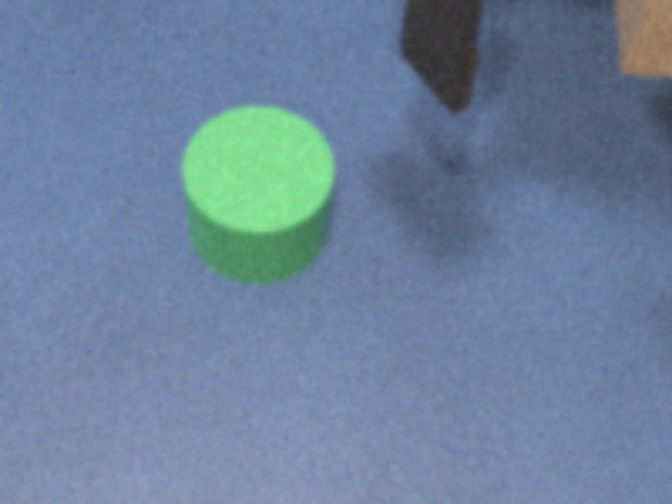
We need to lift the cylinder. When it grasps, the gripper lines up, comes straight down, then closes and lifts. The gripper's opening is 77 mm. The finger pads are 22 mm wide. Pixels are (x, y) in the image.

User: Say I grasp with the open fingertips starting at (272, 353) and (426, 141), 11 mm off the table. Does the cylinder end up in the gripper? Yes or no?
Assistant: No
